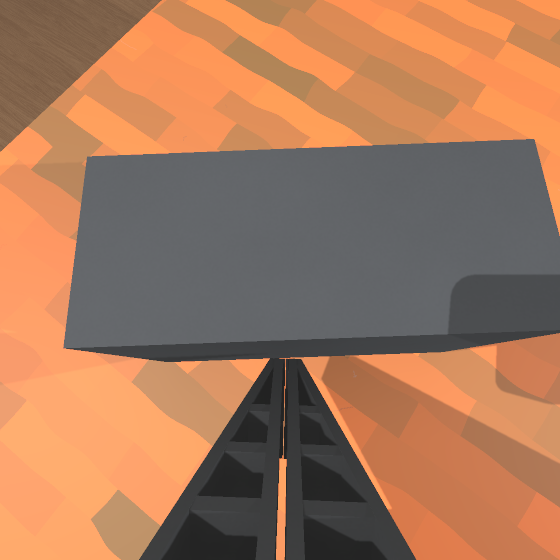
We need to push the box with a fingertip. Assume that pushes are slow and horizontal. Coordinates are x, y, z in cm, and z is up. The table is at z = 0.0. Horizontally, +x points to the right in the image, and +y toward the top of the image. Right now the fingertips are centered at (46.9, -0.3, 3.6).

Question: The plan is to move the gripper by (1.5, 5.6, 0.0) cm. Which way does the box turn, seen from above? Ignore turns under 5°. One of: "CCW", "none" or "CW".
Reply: none
